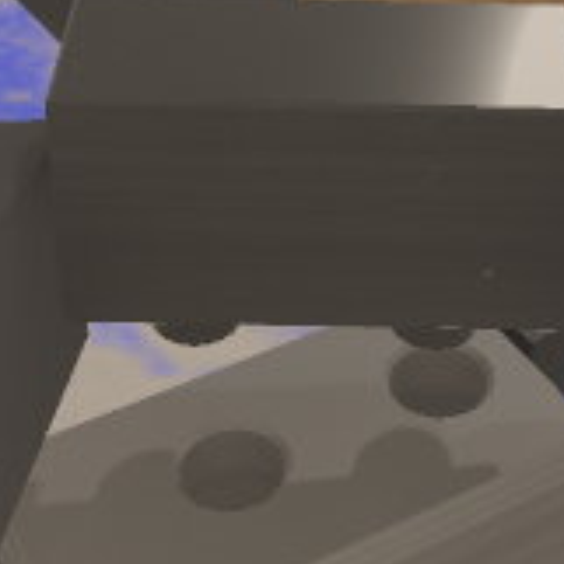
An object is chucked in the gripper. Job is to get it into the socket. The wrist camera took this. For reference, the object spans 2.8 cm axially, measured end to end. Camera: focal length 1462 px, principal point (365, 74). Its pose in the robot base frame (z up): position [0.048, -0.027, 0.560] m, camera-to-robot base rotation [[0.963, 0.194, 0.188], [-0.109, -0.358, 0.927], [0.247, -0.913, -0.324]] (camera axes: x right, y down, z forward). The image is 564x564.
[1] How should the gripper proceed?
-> Swing the object's tail end 3° left, pivoting on its leading end. Turn it 28° counterclockwise, as seen from its tail end. Shift the object 0.18 cm right and 0.48 cm to the near side. Then slide it straight in.
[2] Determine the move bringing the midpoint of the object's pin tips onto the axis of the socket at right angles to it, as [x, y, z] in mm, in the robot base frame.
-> [1.7, -4.8, -0.5]
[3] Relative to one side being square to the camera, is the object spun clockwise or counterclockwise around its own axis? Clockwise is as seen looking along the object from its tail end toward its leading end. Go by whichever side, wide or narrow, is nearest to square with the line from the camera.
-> counterclockwise
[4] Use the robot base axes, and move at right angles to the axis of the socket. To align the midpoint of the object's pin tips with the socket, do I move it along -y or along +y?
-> -y
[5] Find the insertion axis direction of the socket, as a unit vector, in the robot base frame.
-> [0.27, 0.19, -0.94]
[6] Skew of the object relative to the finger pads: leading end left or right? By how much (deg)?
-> 4° left
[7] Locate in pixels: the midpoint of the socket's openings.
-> (338, 419)
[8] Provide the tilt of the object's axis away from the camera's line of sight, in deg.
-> 48
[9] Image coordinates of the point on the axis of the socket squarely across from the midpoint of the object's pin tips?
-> (337, 359)
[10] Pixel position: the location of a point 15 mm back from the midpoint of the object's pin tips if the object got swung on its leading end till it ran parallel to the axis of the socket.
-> (309, 180)
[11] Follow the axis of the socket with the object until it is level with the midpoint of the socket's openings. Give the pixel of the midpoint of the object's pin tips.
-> (316, 380)
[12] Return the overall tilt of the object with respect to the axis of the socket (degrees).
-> 3
